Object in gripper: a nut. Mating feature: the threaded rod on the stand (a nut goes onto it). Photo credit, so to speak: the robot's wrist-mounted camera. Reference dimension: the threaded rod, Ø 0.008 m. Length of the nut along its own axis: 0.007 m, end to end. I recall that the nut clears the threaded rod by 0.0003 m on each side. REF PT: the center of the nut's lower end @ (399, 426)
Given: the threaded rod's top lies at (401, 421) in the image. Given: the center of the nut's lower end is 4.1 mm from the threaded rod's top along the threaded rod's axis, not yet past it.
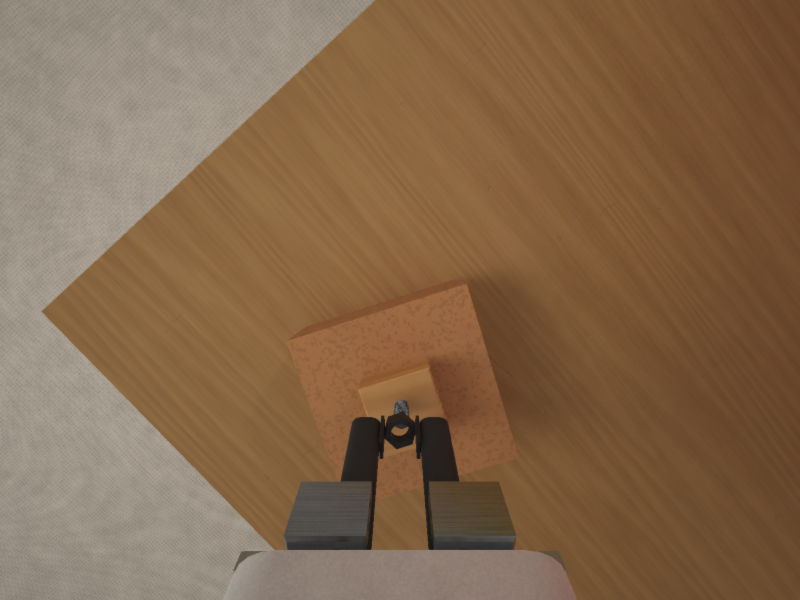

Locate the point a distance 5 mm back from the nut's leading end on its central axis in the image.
(400, 431)
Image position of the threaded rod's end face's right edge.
(409, 421)
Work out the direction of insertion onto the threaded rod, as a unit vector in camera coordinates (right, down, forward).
[0.00, -0.12, 0.99]
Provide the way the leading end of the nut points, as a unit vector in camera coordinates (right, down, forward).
[-0.08, -0.08, 0.99]
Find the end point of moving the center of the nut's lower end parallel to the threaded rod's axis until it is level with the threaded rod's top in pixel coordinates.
(399, 422)
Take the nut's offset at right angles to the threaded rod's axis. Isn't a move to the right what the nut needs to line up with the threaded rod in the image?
Yes
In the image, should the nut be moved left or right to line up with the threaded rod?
Right
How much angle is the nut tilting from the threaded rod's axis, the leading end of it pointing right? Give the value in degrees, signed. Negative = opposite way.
-5
